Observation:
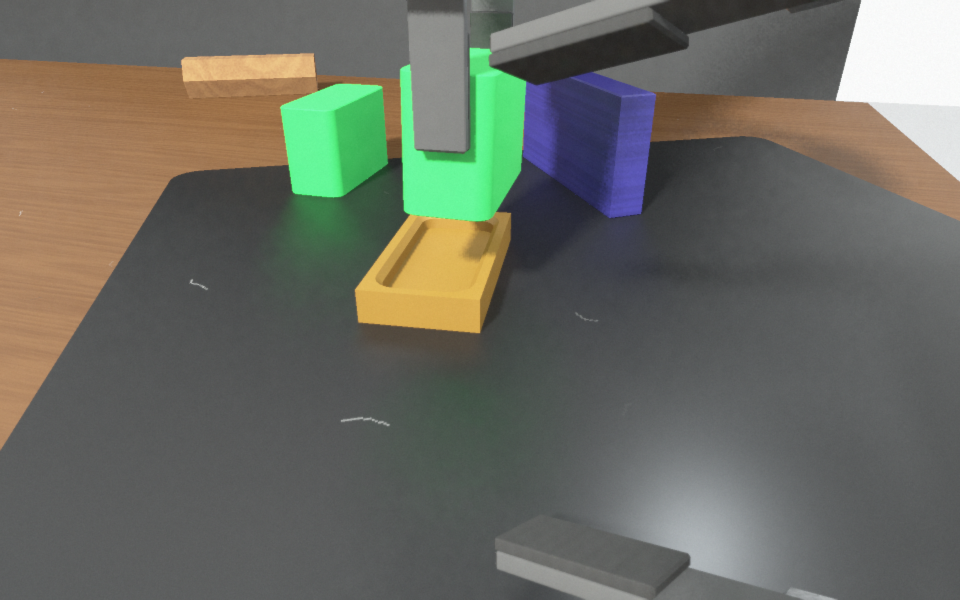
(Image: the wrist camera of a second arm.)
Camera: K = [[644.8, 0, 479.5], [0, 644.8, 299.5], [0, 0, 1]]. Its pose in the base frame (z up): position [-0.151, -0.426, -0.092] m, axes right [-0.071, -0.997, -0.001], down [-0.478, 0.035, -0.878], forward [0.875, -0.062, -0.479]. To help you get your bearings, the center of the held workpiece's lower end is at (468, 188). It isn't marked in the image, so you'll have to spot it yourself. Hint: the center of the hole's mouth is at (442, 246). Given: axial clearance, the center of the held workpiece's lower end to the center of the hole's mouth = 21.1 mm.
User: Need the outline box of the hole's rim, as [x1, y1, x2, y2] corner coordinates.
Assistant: [377, 212, 495, 290]

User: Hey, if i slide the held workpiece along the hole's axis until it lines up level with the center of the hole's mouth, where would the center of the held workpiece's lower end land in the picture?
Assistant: (468, 248)

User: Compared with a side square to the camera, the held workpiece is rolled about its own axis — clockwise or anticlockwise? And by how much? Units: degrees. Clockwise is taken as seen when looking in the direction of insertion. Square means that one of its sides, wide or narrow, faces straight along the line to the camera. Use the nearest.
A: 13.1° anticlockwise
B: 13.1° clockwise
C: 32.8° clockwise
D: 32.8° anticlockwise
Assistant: B

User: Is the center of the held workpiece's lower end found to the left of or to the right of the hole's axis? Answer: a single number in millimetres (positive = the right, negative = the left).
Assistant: 9

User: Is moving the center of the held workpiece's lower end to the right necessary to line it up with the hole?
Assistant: No

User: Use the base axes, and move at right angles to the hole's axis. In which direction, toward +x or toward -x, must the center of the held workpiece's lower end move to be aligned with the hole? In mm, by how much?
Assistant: +x, 2 mm

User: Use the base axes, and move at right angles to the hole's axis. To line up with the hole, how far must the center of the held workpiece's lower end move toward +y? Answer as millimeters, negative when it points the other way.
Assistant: 9

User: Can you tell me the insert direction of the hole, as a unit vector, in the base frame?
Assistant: [0.00, 0.00, -1.00]

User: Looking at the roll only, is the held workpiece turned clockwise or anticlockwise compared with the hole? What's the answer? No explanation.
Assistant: Clockwise

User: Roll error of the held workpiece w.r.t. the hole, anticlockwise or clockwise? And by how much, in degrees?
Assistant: Clockwise, 2.8°

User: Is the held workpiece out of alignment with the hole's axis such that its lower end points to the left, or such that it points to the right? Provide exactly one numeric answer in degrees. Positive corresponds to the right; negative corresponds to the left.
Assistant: -1.8

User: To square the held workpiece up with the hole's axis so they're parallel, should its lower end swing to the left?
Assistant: No

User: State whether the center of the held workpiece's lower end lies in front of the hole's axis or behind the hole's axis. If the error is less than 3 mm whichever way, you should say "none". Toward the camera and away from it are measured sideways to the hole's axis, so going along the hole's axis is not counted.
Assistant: none

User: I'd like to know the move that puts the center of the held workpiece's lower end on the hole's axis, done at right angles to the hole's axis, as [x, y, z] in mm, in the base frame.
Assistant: [2.0, 8.8, 0.0]

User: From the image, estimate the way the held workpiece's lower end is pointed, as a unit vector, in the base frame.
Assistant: [-0.02, 0.03, -1.00]

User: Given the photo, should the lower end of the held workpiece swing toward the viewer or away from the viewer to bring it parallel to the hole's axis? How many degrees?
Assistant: Away, 1.4°
